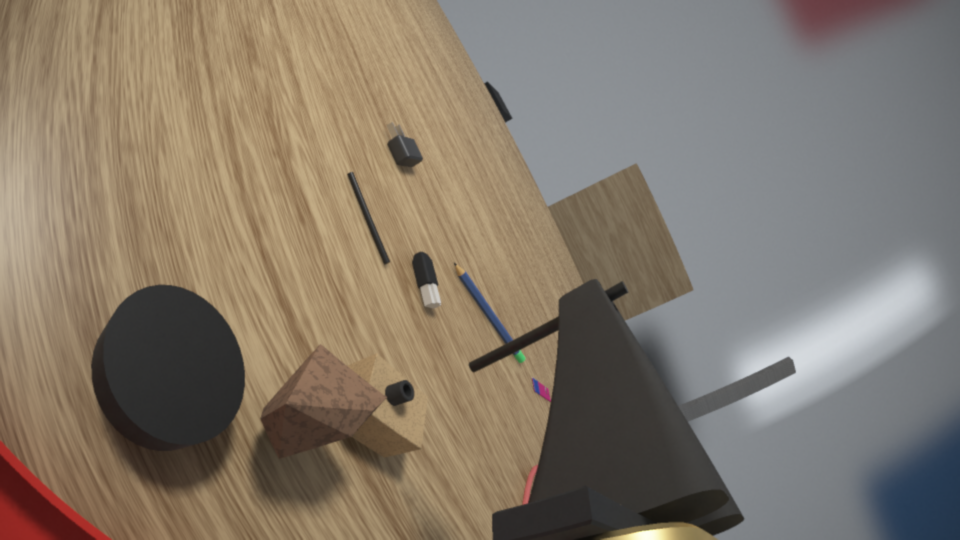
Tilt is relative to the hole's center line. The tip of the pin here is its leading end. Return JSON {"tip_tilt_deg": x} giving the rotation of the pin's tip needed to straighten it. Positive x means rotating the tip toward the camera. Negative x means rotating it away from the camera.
{"tip_tilt_deg": 3}
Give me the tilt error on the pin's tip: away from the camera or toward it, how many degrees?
Away from the camera, 3°
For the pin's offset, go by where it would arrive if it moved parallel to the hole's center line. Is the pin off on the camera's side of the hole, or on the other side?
the camera's side
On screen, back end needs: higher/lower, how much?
Lower, 5°
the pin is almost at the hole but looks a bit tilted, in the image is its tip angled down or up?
its tip is angled down.
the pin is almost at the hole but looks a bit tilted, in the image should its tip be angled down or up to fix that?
its tip should be angled up.
